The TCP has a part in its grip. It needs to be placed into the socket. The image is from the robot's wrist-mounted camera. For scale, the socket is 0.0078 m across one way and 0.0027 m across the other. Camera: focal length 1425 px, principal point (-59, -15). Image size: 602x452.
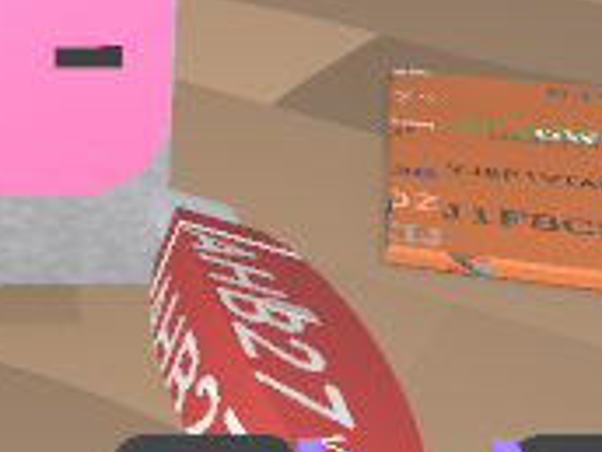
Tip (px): (187, 205)
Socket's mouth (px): (87, 57)
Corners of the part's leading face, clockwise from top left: (154, 183), (230, 206), (221, 227), (145, 205)
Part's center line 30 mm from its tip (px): (280, 383)
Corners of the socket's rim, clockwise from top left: (53, 46), (122, 46), (121, 68), (53, 68)
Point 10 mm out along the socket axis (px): (96, 89)
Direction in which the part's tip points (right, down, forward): [-0.05, -0.26, 0.96]
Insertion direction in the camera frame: [0.00, -0.30, 0.95]
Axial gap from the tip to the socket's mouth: 38 mm
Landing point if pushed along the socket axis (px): (133, 60)
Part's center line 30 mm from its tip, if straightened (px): (258, 397)
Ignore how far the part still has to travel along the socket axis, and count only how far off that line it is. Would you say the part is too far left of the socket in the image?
No
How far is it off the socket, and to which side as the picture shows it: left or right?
5 mm to the right
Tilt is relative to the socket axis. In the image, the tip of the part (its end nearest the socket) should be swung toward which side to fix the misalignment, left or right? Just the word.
right
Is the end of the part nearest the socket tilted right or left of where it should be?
left
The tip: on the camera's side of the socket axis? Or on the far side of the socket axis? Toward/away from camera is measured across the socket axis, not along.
Far side
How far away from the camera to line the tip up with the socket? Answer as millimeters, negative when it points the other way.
-2
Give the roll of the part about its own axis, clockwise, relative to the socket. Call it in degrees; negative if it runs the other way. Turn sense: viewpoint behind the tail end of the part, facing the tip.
19
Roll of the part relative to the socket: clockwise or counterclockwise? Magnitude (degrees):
Clockwise, 19°
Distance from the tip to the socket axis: 5 mm
